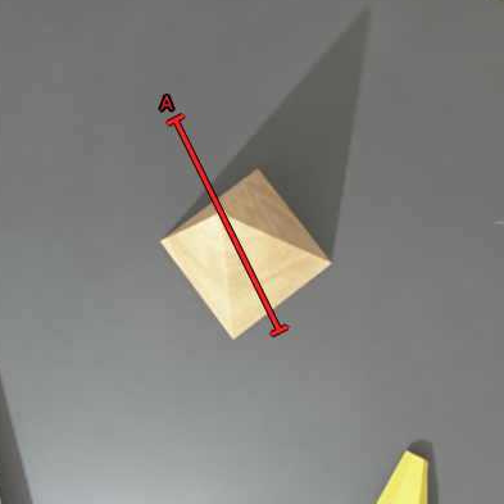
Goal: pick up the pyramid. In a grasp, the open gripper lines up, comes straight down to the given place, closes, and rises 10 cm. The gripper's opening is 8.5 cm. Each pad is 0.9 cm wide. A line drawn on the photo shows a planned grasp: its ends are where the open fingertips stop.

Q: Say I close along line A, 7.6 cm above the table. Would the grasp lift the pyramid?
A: Yes
